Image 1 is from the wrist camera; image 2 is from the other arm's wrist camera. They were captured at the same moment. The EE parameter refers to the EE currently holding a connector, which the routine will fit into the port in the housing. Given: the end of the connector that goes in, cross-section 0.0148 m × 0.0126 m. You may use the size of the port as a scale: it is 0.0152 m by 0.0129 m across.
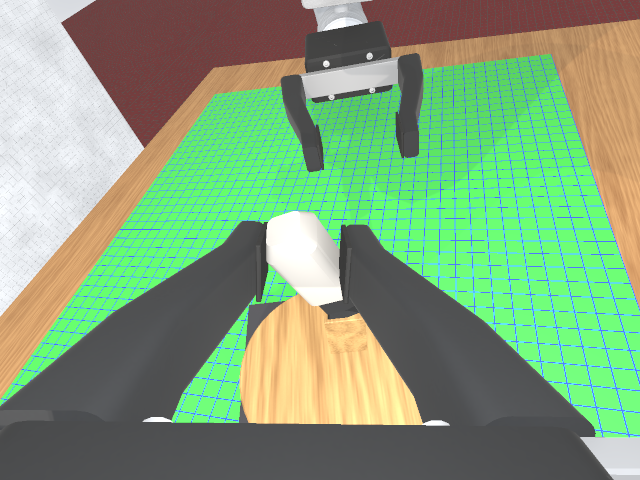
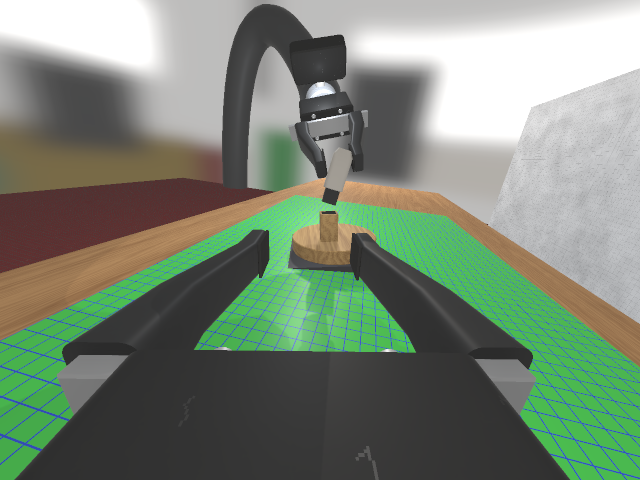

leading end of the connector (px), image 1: [342, 298]
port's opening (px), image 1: [343, 305]
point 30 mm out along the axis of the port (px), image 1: [337, 265]
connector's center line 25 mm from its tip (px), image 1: [319, 271]
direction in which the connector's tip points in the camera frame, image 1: [0.40, 0.54, 0.74]
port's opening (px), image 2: [328, 212]
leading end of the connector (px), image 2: [328, 203]
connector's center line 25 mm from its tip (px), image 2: [335, 179]
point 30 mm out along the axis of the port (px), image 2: [328, 183]
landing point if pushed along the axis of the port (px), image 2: [328, 212]
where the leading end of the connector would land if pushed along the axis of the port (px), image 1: [344, 310]
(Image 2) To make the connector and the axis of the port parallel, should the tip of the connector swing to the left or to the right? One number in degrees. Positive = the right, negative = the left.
+17
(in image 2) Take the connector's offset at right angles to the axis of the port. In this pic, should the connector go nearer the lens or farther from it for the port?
Nearer
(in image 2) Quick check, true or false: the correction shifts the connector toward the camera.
True
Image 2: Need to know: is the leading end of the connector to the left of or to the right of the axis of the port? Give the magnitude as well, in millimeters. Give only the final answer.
0.4 mm left
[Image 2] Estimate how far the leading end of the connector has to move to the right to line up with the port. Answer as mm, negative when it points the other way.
+0.4
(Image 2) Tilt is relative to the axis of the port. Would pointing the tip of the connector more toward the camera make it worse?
Yes
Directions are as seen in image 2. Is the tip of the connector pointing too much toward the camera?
Yes
